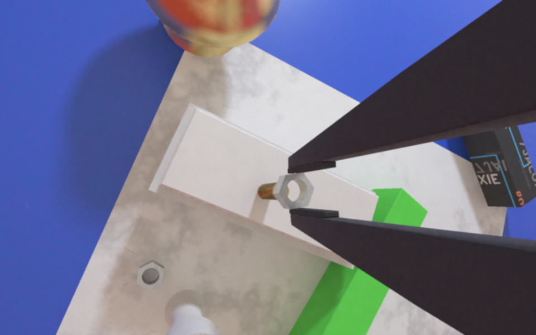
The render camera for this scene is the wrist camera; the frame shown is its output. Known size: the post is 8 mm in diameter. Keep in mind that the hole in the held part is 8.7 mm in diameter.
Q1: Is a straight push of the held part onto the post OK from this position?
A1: Yes. It's lined up and straight, so push it straight on.
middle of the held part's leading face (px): (289, 190)
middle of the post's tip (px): (281, 190)
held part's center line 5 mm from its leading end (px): (295, 190)
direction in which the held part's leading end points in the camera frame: [-0.33, 0.09, 0.94]
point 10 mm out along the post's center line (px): (290, 190)
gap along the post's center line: 9.5 mm
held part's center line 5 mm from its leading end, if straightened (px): (295, 190)
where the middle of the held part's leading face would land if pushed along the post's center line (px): (280, 191)
